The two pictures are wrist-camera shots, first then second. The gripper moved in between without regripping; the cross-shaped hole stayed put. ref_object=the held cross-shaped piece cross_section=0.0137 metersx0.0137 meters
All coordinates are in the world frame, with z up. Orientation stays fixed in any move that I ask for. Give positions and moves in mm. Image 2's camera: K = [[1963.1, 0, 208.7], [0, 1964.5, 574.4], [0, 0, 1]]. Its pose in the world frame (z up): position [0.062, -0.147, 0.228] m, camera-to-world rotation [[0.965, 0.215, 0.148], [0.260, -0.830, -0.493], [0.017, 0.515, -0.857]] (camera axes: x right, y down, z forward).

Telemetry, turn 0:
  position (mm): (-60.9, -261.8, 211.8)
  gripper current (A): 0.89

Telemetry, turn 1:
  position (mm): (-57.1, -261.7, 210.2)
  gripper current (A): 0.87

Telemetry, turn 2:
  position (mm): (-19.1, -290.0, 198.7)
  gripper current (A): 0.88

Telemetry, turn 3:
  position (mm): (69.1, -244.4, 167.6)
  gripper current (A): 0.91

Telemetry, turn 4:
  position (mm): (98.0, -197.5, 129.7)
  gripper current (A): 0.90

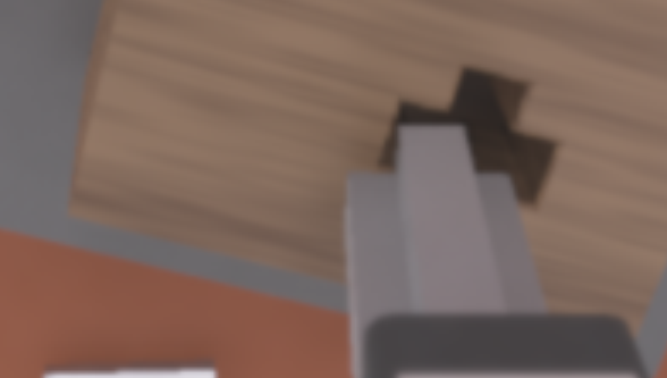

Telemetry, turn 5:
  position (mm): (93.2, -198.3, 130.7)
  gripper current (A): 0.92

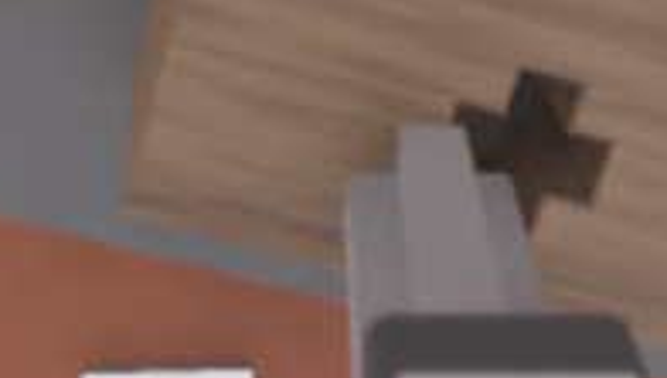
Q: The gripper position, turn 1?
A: (-57.1, -261.7, 210.2)
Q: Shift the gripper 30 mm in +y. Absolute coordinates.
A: (93.2, -168.3, 130.7)
